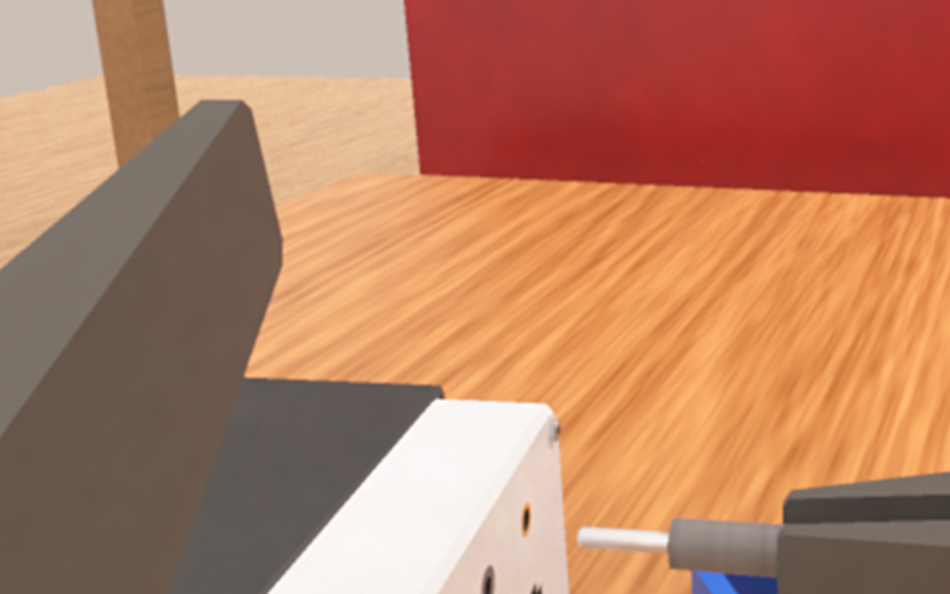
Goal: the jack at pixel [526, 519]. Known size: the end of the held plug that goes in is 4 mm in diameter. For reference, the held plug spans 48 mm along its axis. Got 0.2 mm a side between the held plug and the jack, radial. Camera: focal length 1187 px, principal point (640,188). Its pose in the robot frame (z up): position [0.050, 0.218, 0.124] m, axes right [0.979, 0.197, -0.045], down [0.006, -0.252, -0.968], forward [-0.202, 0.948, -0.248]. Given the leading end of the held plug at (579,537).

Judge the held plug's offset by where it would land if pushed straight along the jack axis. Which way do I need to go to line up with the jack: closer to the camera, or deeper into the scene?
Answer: Closer to the camera.
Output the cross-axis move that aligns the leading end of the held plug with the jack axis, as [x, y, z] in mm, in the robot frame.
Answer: [0.0, -5.2, 6.1]
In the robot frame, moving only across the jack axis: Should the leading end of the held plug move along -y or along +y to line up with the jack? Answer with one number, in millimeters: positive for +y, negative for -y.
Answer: -5.2
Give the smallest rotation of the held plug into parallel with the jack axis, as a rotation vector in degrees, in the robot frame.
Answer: [0, 0, 0]
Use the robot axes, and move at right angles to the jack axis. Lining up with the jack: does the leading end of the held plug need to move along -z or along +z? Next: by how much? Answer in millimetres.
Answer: 6.1 mm +z
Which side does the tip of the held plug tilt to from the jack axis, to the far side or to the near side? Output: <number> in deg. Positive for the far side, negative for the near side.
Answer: 0
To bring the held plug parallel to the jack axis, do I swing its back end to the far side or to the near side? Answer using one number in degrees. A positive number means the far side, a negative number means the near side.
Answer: 0
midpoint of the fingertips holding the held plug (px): (780,554)
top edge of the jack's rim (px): (527,507)
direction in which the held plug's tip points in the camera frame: [-0.98, -0.01, 0.20]
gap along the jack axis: 8.6 mm
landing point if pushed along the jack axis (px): (536,534)
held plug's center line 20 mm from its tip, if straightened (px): (682,544)
